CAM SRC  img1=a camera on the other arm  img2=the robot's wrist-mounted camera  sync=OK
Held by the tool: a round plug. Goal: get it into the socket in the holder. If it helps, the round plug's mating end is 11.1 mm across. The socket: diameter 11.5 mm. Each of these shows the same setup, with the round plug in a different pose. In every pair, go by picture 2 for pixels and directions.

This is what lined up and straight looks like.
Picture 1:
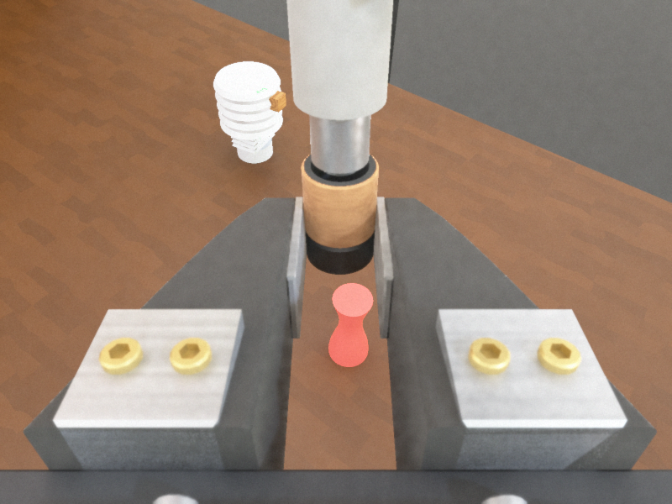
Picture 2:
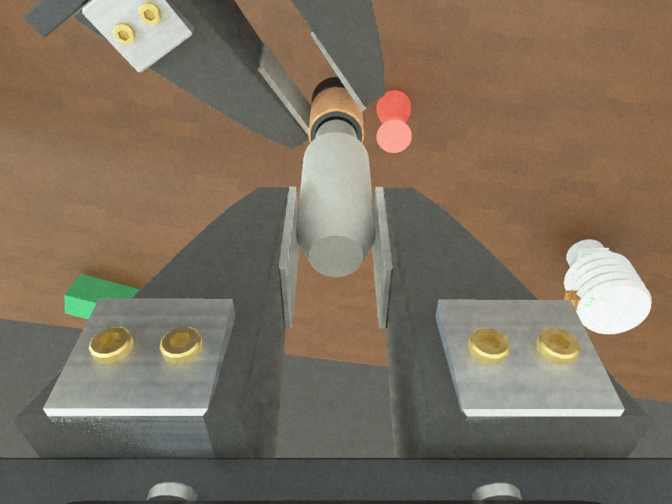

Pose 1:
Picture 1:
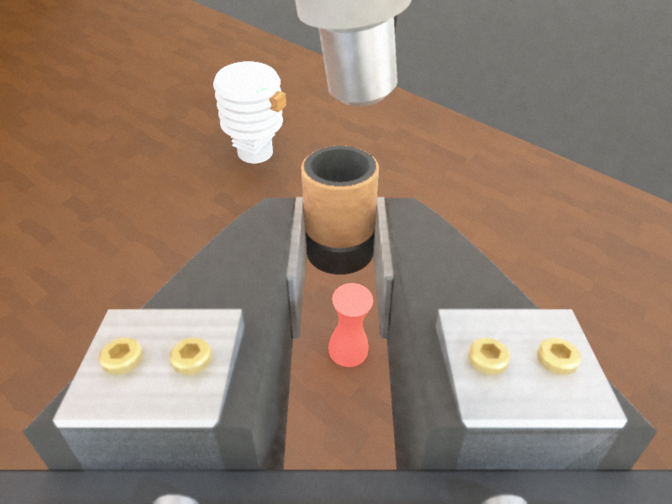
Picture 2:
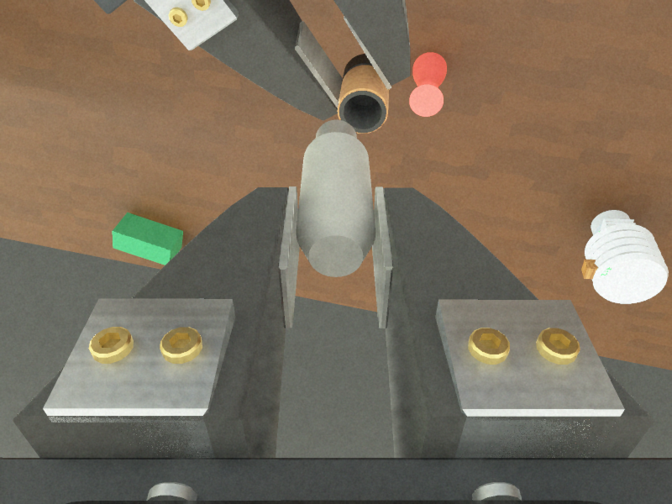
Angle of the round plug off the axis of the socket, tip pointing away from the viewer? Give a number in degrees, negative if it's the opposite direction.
7

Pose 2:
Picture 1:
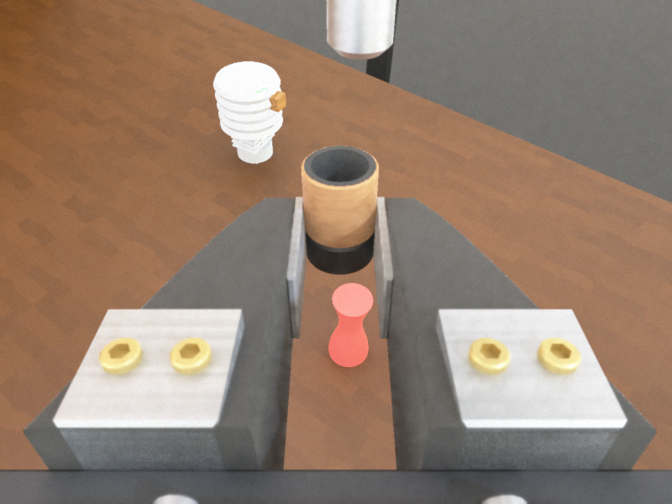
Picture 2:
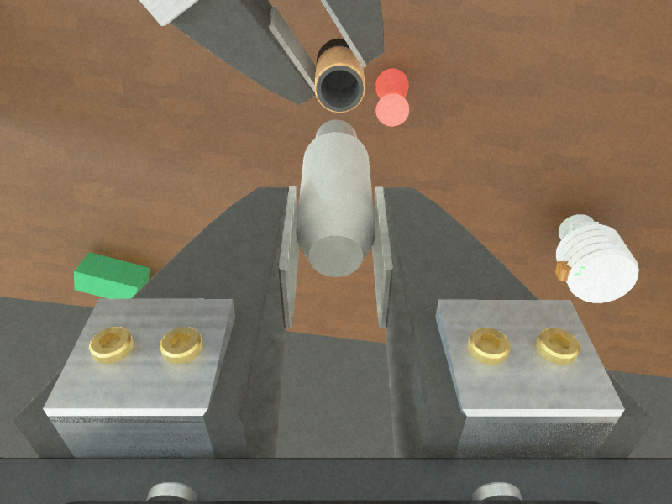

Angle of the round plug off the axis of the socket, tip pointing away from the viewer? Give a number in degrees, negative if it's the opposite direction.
0

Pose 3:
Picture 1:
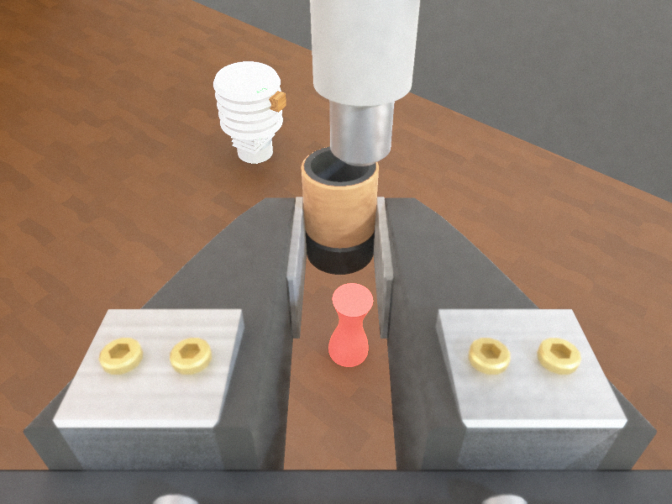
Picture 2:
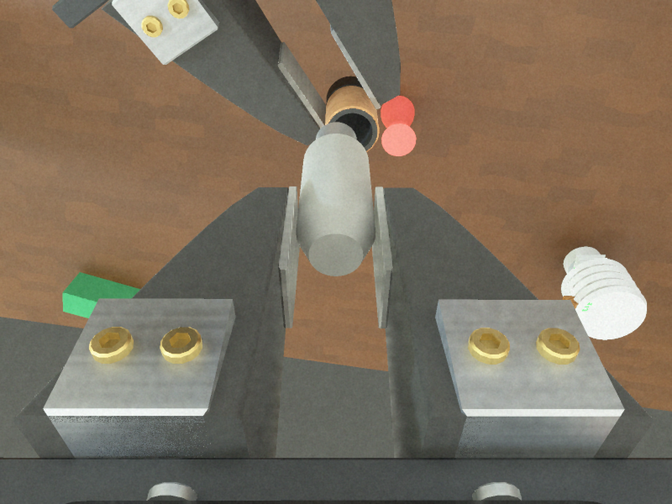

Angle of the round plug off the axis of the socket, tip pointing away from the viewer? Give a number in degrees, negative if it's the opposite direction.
0
